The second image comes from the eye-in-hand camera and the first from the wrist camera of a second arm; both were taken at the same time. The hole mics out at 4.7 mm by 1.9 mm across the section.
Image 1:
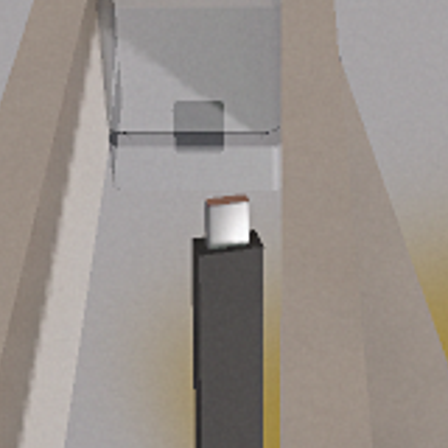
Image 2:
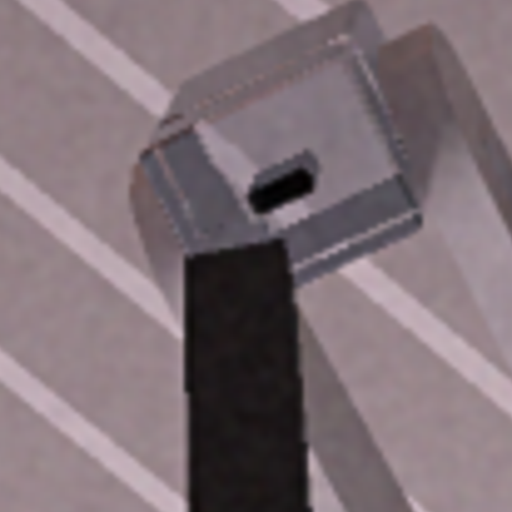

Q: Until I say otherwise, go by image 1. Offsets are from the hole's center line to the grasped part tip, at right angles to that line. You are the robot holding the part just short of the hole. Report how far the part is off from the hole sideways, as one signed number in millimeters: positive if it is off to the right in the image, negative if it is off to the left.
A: +2.5 mm
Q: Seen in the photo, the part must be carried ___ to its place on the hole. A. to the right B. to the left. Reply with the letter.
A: B
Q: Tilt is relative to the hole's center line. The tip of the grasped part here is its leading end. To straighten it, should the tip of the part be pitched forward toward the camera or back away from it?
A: The tip should be pitched forward toward the camera.
